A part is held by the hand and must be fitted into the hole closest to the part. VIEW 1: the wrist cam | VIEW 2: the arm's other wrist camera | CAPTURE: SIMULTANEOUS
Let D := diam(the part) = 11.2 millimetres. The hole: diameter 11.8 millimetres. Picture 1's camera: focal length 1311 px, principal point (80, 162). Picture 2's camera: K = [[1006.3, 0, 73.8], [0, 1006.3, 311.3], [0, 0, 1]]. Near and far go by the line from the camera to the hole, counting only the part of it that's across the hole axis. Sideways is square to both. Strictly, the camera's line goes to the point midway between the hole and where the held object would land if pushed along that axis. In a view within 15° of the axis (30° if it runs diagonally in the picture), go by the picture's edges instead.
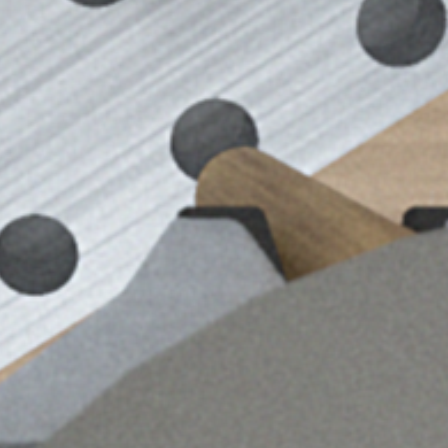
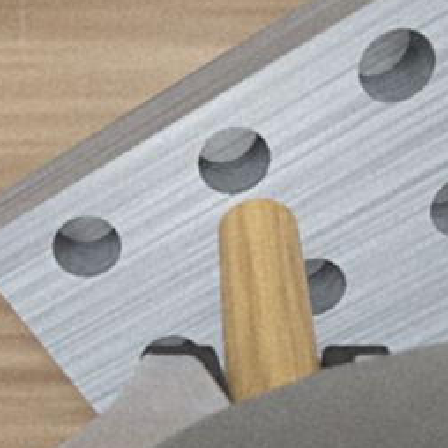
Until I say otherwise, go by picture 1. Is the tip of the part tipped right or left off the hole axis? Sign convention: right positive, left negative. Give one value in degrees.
-8
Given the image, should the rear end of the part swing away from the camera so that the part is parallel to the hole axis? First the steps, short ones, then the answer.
Tip at (240, 194)
30 mm back along its center line: (317, 250)
If it were straight, that would be at (286, 293)
The difference has a component of 24.8 px towards the camera
At about 10.12 px/mm, that's 24.8 / 10.12 = 2.5 mm
Its rear end leans asin(2.5 / 30) = 5° that way, so its tip points away from the camera
Answer: yes
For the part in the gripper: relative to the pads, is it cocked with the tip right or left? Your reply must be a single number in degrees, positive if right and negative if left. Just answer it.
-6
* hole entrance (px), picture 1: (214, 141)
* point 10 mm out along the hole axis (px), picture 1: (224, 163)
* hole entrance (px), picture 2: (234, 161)
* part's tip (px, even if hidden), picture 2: (257, 226)
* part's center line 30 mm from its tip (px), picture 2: (271, 369)
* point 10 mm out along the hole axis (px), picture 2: (243, 187)
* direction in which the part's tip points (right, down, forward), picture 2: [0.08, -0.63, 0.77]
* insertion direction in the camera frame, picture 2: [-0.01, -0.52, 0.85]
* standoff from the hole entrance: 23.2 mm
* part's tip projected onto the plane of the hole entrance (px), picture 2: (233, 162)
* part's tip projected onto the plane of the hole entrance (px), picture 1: (215, 140)
